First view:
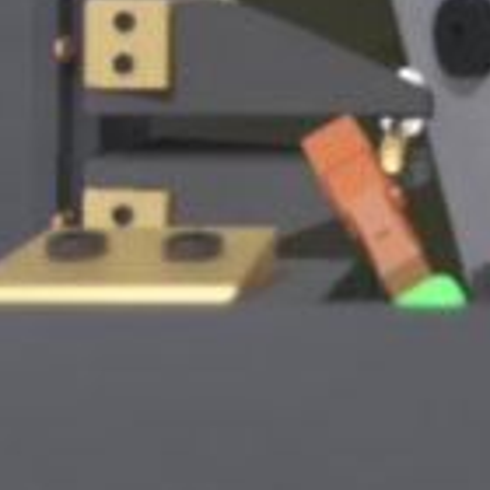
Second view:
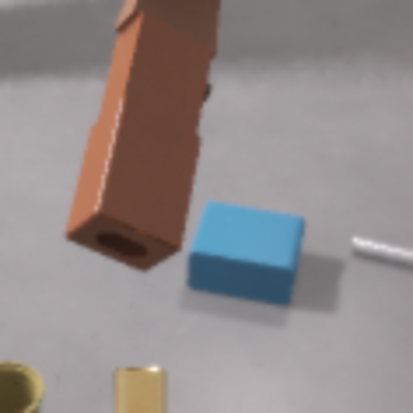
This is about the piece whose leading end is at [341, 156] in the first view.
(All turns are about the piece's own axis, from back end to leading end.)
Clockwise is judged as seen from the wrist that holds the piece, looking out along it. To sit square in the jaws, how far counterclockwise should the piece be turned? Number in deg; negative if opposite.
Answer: -27

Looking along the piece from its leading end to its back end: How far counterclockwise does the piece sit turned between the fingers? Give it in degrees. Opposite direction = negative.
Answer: -27

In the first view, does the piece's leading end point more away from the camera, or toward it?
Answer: Away

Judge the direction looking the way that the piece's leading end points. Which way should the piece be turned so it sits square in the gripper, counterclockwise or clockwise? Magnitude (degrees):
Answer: Clockwise, 27°

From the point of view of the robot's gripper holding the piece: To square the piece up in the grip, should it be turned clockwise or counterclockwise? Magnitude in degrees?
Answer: Clockwise, 27°
